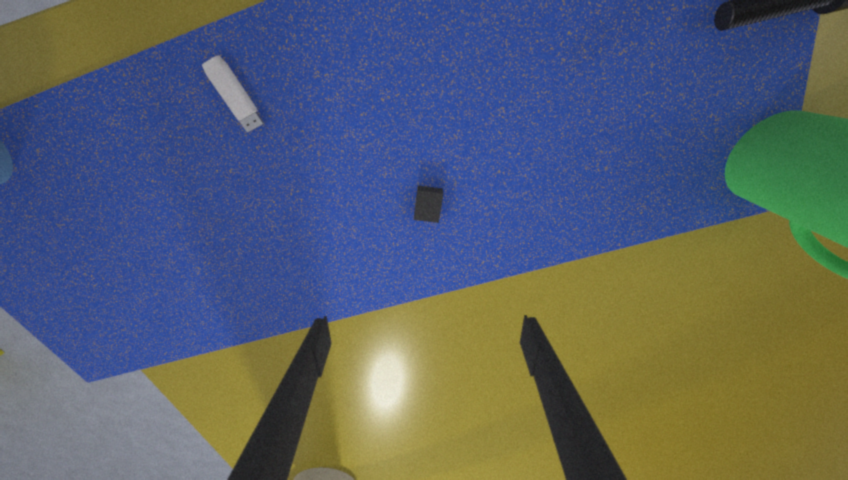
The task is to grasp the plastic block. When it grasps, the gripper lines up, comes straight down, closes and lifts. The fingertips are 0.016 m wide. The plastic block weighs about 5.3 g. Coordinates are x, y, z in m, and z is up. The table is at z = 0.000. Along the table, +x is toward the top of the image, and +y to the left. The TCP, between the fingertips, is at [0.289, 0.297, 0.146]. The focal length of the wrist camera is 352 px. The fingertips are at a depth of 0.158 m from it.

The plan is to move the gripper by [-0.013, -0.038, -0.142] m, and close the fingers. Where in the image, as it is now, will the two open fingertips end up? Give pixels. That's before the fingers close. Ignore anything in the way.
[418, 219] and [523, 219]

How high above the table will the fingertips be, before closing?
0.004 m

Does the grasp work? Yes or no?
No

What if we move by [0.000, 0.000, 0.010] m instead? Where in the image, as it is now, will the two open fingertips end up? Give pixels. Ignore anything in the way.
[324, 346] and [527, 345]

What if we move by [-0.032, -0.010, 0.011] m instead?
[354, 398] and [539, 397]

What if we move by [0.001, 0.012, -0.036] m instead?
[322, 280] and [483, 279]
